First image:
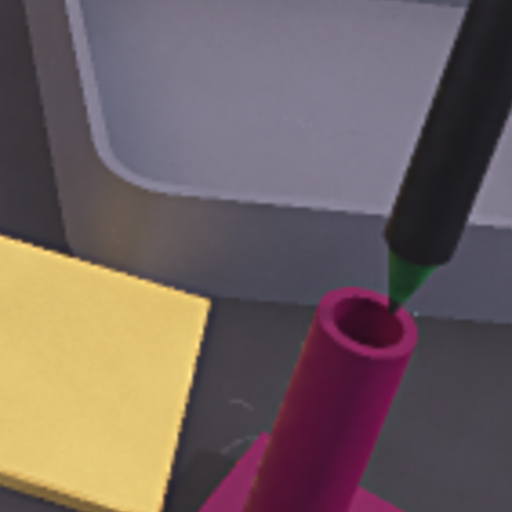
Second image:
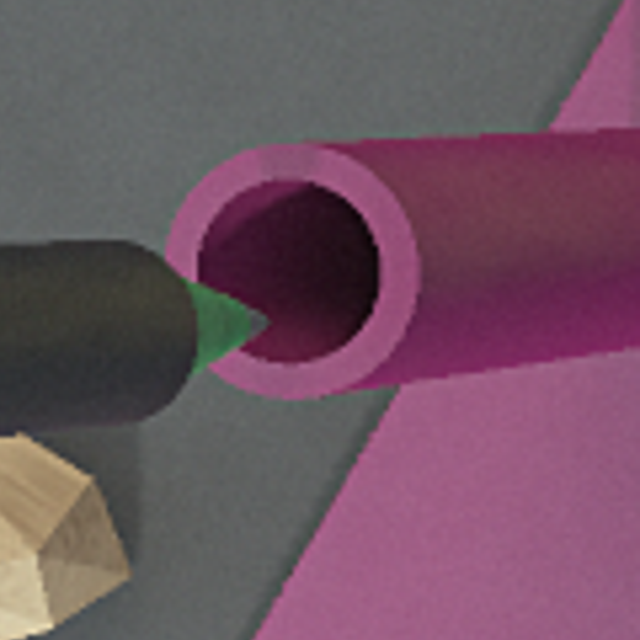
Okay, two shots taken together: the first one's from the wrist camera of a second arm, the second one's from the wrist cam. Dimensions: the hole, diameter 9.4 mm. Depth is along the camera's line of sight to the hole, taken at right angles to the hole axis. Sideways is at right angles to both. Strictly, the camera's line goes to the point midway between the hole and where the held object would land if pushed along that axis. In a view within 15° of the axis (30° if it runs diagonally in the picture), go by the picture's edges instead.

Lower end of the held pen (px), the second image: [259, 321]
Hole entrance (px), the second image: [286, 271]
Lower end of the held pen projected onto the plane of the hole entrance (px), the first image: [386, 326]
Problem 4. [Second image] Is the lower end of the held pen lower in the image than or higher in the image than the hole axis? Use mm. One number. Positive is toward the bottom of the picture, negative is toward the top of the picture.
2.4
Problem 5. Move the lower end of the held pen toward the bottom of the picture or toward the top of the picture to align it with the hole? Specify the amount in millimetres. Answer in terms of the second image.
Up, 2.4 mm
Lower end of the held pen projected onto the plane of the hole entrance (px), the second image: [284, 319]
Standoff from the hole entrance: 2.4 mm
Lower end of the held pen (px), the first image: [391, 312]
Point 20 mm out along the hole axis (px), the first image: [414, 202]
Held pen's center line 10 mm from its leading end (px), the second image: [140, 330]
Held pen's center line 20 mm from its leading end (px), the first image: [436, 195]
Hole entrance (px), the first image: [367, 322]
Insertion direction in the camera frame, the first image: [-0.18, 0.80, 0.57]
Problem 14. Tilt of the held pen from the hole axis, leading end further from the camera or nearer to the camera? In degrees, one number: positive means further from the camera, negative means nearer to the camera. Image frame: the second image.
-2.4
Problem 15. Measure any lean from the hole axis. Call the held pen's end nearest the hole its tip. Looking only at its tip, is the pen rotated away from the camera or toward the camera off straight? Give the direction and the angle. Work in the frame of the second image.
Toward the camera, 2.4°
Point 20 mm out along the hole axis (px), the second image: [59, 293]
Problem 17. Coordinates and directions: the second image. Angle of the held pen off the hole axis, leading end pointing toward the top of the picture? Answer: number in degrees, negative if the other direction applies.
-1.5
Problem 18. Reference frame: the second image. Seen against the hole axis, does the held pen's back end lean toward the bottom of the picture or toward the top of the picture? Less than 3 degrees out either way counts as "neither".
neither
